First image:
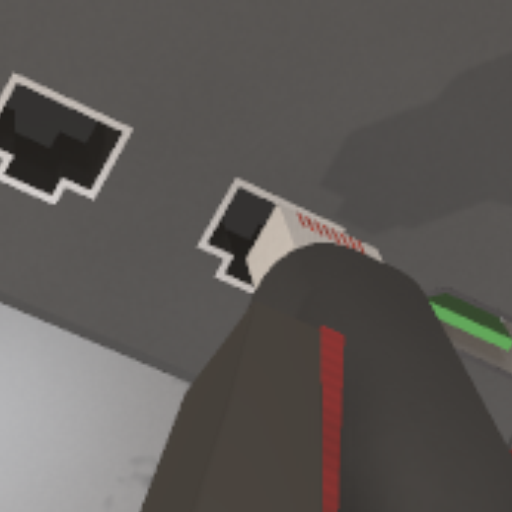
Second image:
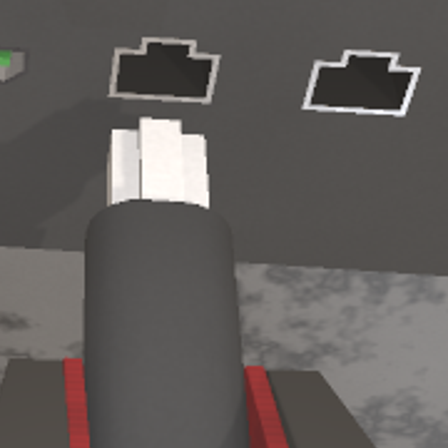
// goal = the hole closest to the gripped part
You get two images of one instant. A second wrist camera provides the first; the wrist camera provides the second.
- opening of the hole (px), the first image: (272, 237)
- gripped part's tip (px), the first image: (311, 252)
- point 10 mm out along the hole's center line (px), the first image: (286, 275)
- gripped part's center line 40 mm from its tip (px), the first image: (397, 464)
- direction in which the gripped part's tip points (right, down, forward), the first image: [-0.21, -0.22, 0.95]
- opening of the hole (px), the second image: (163, 76)
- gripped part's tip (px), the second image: (155, 149)
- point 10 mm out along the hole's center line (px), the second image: (166, 129)
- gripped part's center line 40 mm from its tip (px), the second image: (163, 412)
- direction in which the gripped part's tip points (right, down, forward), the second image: [0.07, -0.69, 0.72]
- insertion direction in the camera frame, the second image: [0.06, -0.70, 0.71]
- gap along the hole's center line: 10.4 mm
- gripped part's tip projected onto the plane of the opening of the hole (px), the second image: (152, 93)
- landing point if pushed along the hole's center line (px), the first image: (295, 215)
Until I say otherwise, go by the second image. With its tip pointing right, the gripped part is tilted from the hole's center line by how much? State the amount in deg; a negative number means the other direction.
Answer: 0
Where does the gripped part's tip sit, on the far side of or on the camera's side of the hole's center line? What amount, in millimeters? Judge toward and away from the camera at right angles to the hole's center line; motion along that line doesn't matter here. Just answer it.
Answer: far side, 3.1 mm
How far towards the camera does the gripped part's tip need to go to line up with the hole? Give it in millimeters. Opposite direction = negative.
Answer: 3.1
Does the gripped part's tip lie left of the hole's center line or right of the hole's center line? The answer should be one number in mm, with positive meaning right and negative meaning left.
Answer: -1.5
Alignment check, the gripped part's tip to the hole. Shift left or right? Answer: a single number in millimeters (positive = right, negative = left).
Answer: 1.5
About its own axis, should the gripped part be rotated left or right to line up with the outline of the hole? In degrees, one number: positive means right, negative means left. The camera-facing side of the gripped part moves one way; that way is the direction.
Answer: 0
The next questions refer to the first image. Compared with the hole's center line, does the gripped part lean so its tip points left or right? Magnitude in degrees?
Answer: right, 1°
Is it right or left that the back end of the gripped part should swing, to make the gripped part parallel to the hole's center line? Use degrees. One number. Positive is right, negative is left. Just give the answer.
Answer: 1
